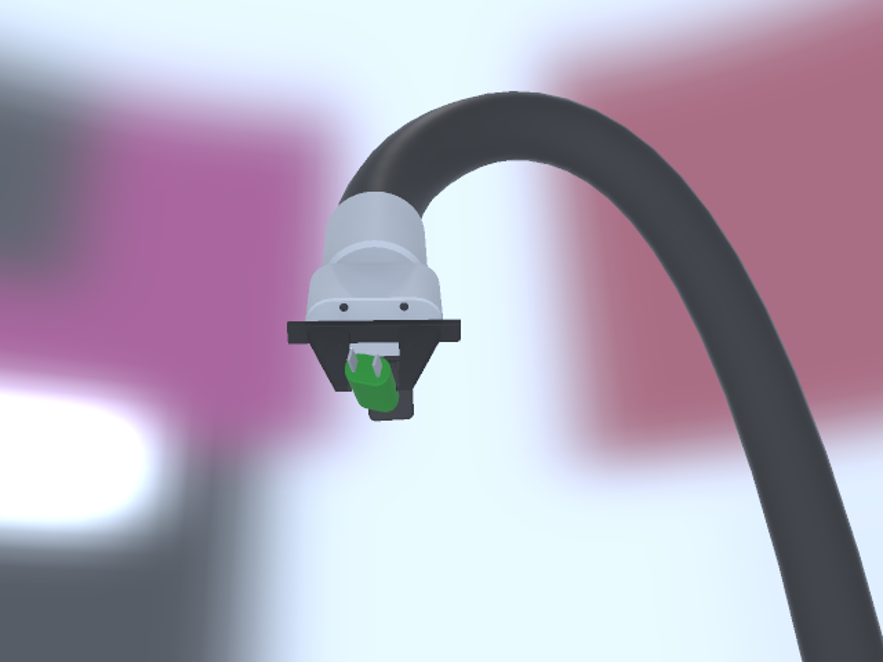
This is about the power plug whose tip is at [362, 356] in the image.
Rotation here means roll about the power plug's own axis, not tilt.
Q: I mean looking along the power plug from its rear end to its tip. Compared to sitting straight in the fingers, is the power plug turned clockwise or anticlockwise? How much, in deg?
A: 15° anticlockwise
